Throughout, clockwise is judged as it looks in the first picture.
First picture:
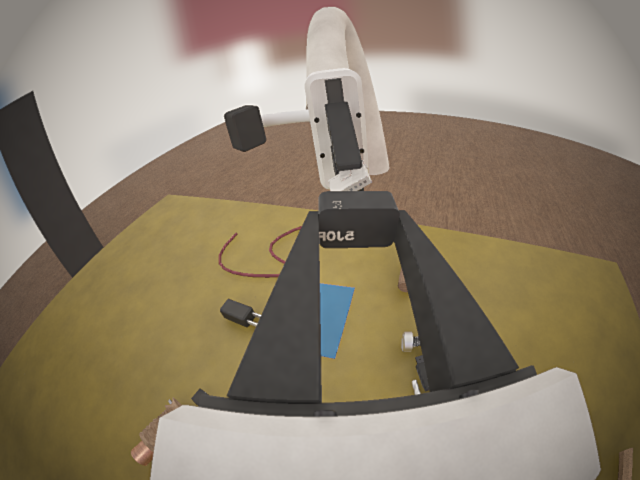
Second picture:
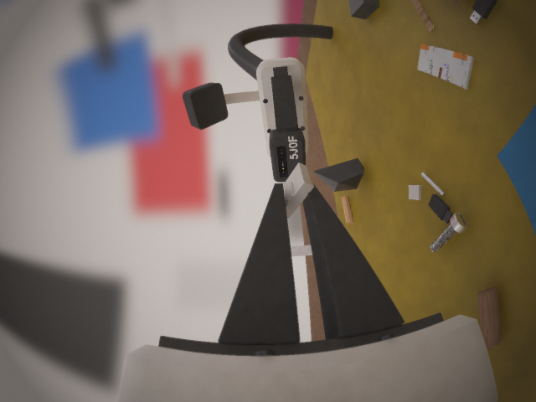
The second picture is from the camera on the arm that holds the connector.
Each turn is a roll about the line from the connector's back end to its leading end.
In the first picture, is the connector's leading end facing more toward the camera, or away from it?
Toward
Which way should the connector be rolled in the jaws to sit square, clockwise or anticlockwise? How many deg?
Clockwise, 26 degrees
